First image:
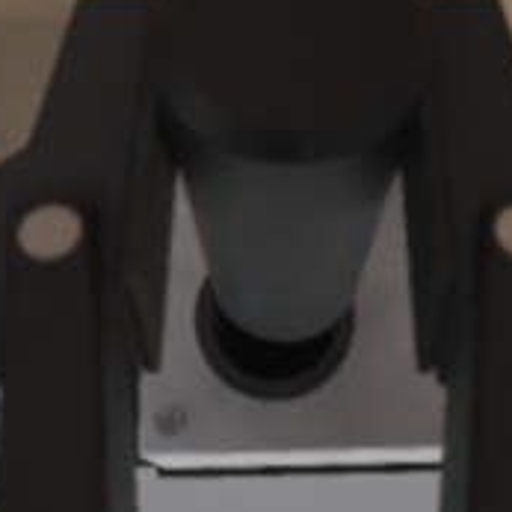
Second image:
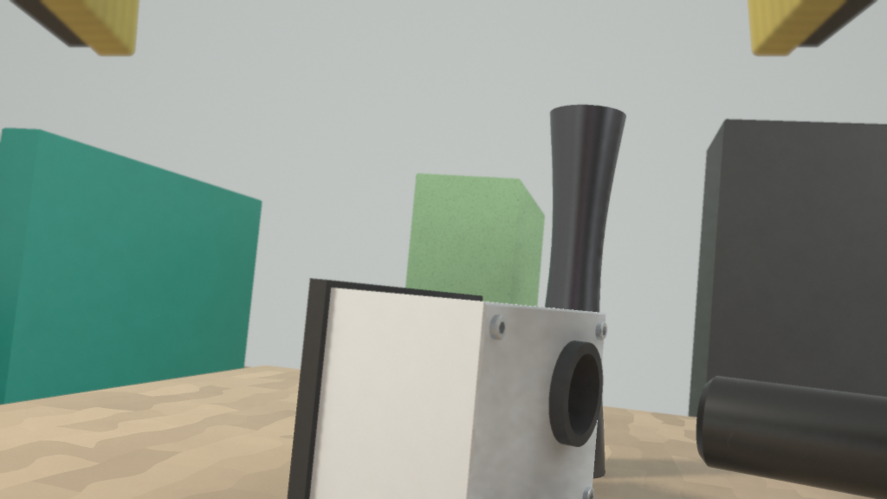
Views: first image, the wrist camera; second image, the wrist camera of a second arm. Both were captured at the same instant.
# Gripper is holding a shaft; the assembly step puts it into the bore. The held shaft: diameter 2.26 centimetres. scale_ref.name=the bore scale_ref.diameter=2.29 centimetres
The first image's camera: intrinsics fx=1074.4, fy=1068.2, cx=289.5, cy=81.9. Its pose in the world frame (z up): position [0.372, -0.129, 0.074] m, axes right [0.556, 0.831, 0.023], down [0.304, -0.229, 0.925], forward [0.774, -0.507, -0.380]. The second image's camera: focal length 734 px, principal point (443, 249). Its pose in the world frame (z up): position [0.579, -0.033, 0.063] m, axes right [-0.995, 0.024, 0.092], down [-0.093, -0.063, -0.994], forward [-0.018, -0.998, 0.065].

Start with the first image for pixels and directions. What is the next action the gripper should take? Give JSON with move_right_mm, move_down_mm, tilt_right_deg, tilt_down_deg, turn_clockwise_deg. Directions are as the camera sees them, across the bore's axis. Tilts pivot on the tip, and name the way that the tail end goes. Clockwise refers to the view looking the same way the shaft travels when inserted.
{"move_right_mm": -2.0, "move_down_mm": 1.4, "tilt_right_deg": -1, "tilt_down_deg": 0, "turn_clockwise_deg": 0}
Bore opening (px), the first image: (274, 315)
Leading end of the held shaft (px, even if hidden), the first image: (284, 267)
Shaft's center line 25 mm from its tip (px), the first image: (285, 226)
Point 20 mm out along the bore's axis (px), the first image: (273, 294)
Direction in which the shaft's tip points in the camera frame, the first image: [-0.01, 0.37, 0.93]
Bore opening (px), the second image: (584, 394)
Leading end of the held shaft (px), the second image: (705, 419)
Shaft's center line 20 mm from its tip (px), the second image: (792, 433)
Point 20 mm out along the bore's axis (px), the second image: (655, 405)
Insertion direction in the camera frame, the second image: [-0.84, -0.04, 0.54]
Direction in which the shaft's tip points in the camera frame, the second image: [-0.84, -0.04, 0.55]
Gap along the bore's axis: 33.4 mm
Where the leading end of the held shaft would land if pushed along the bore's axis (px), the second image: (581, 399)
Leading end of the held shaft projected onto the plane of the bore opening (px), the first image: (285, 308)
